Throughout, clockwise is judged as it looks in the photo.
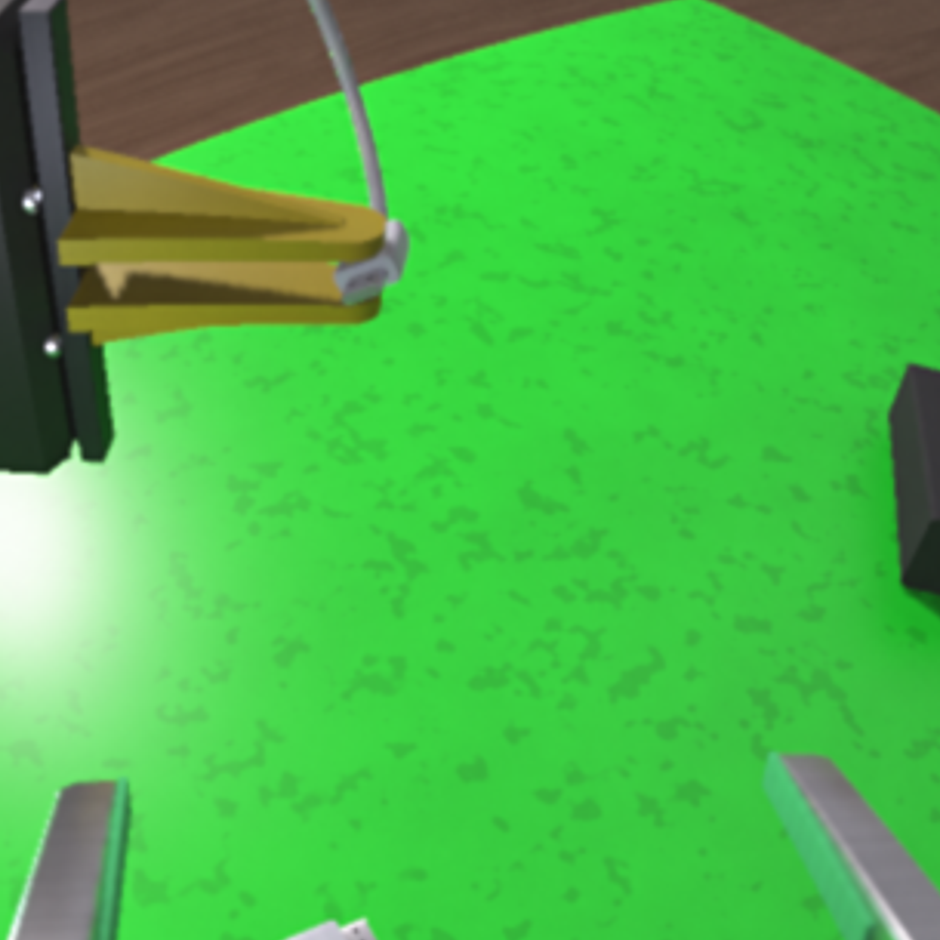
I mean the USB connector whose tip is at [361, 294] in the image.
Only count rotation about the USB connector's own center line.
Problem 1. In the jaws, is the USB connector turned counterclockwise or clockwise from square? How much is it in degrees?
Counterclockwise, 29 degrees
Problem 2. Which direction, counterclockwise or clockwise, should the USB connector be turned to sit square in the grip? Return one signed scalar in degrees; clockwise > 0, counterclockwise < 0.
29
